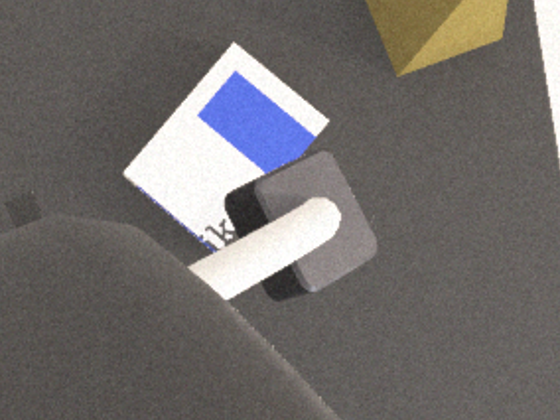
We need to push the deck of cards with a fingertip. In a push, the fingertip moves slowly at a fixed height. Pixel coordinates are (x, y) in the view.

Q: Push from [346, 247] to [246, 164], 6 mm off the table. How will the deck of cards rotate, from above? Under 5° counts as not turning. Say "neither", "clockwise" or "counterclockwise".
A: neither
